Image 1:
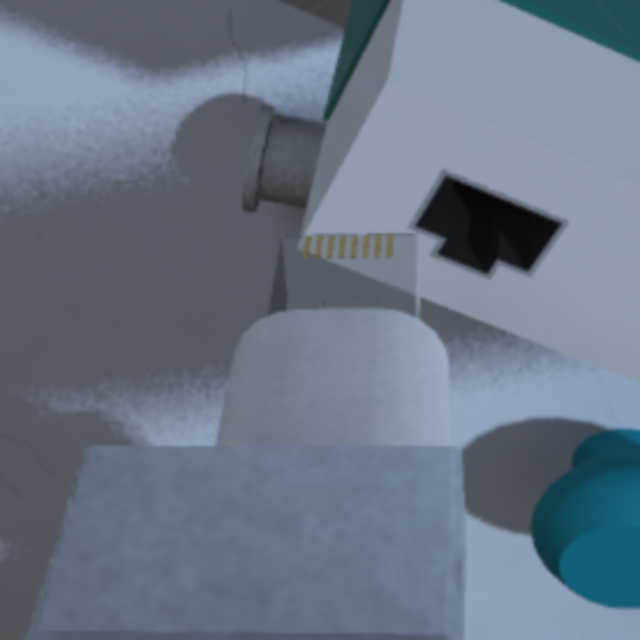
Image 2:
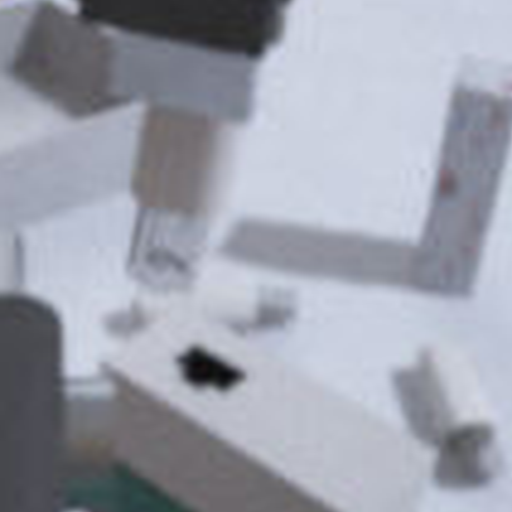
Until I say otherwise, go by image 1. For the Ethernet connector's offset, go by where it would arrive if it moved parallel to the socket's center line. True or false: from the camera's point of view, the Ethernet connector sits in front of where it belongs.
True
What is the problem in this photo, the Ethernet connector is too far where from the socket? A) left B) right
A
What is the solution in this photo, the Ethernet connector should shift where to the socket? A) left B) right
B
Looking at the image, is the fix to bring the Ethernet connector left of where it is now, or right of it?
The fix is to bring it right.
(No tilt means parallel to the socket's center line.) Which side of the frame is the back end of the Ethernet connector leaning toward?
Right
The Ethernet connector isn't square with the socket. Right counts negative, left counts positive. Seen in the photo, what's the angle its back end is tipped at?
-4°
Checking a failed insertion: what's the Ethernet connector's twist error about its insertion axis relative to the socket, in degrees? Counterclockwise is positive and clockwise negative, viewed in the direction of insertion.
27°
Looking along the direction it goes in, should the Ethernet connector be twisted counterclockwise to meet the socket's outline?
No.
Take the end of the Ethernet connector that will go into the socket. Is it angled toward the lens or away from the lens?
Away from the lens
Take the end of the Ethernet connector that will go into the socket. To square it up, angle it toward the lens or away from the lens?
Toward the lens
